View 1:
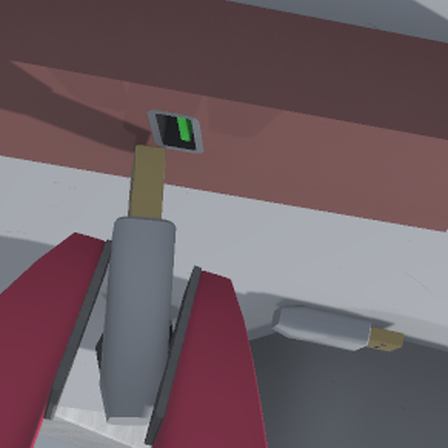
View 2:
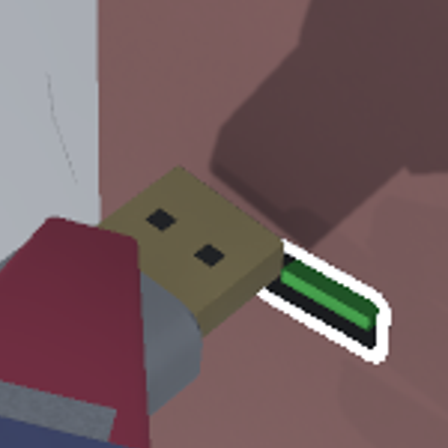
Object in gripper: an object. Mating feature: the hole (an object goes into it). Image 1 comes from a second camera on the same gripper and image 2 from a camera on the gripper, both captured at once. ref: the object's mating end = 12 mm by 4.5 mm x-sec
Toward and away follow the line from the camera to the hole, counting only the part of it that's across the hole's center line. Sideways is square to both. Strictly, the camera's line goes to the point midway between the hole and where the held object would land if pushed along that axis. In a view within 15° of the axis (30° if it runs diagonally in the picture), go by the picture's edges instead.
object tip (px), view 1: (148, 158)
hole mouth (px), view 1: (176, 132)
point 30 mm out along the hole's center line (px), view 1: (134, 325)
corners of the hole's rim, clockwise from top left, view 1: (154, 112), (191, 119), (196, 150), (162, 144)
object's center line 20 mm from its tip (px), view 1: (139, 281)
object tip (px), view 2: (230, 219)
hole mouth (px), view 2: (319, 295)
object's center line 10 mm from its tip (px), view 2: (147, 283)
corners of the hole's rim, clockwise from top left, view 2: (263, 238), (380, 304), (375, 352), (260, 287)
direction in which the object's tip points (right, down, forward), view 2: [0.57, -0.55, 0.61]
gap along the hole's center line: 2.0 mm
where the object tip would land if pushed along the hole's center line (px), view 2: (246, 209)
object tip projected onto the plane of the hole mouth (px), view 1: (150, 147)

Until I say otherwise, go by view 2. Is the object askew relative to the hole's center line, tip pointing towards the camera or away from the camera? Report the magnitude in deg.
6° towards

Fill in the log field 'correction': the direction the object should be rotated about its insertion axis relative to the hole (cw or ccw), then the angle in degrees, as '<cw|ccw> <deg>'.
ccw 10

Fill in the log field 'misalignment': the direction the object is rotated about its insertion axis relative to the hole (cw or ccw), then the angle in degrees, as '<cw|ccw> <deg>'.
cw 10

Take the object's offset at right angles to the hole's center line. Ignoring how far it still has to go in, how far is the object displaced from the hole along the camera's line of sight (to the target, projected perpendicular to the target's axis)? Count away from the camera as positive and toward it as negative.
+1.7 mm

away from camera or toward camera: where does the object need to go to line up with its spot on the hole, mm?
toward camera, 1.7 mm
